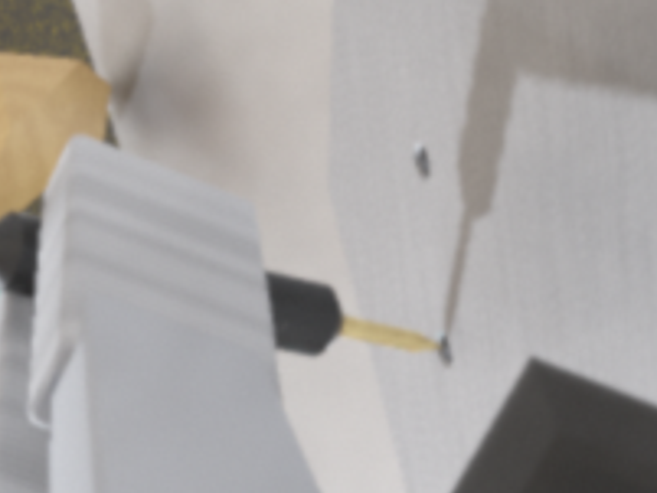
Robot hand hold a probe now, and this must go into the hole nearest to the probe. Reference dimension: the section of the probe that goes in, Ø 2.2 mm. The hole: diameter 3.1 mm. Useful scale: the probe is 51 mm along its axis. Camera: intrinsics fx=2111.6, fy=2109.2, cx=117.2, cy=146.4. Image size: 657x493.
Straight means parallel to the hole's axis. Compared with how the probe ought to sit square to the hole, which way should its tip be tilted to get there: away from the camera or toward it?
Toward it

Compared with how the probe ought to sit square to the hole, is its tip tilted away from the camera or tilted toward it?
Away from the camera

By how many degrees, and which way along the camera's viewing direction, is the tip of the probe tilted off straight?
18° away from the camera

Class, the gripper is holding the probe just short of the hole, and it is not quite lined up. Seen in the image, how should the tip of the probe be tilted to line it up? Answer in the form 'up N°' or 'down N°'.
up 21°

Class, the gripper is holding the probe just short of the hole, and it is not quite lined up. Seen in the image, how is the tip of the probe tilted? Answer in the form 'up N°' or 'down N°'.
down 21°
